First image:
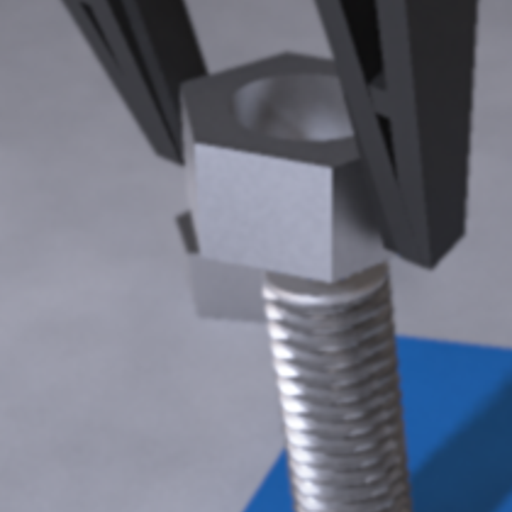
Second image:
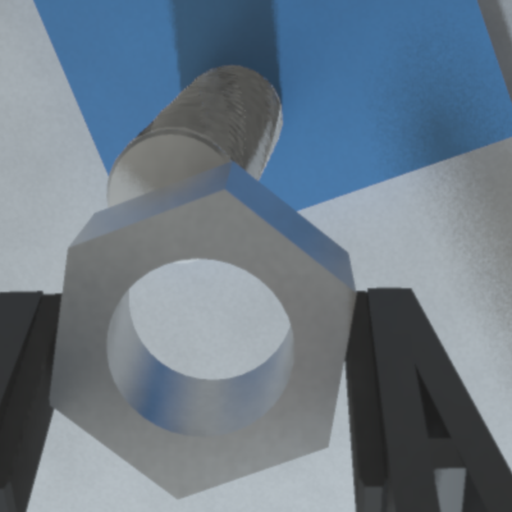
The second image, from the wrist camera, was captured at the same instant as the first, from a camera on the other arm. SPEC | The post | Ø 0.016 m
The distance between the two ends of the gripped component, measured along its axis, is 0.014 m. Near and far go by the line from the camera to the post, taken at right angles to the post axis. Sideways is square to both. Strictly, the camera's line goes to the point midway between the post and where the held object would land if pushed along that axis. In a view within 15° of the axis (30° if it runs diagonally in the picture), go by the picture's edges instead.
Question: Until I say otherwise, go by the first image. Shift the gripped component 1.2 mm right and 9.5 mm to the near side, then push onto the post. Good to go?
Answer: No. That move goes the wrong way. Tilt the gripped component's back end 5 degrees left, pivoting on its leading end. Shift the gripped component 1.2 mm right and 9.5 mm to the far side. Then slide it straight on.
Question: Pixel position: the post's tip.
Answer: (325, 266)
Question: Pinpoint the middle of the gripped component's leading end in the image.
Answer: (309, 218)
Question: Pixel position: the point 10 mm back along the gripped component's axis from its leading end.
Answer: (308, 136)
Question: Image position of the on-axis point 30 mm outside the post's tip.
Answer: (297, 28)
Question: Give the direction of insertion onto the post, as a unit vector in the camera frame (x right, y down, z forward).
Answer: [0.02, 0.81, 0.59]
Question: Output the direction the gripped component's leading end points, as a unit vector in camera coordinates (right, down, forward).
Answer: [-0.07, 0.80, 0.59]
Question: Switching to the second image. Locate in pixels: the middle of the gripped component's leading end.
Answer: (211, 301)
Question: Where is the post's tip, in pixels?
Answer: (173, 198)
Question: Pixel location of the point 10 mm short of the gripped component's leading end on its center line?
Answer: (203, 335)
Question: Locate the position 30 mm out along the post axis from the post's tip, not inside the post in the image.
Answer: (107, 293)
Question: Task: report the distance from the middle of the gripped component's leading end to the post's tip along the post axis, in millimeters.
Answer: 11.6 mm
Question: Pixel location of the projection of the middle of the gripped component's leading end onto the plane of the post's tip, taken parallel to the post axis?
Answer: (227, 265)
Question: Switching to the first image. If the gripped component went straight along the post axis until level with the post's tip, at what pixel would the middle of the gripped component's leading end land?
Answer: (320, 306)
